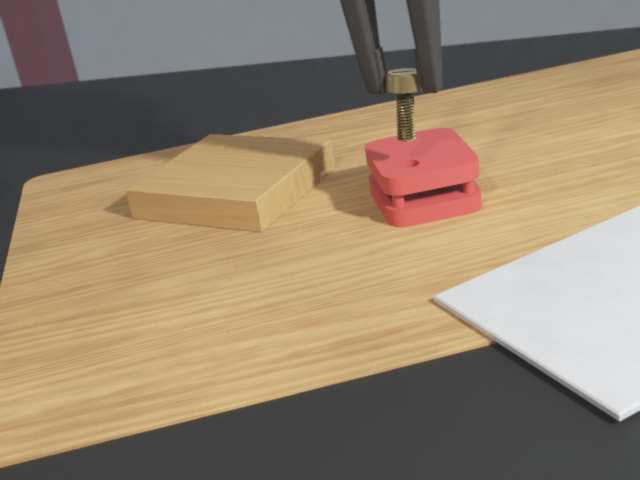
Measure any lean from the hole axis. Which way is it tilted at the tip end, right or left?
left
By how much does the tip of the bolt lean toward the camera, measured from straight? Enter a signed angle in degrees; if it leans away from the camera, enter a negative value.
6°
